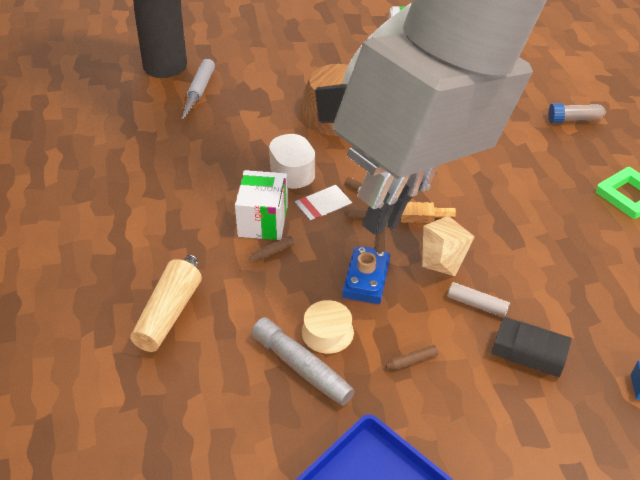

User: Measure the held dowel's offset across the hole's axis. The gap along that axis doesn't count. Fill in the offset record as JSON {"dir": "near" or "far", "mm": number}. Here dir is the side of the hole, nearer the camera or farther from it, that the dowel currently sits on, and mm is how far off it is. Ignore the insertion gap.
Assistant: {"dir": "far", "mm": 6}
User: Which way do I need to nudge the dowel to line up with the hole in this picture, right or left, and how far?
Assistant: Left, 8 mm
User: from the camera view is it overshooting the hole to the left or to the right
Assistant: to the right
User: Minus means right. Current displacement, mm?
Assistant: -8 mm
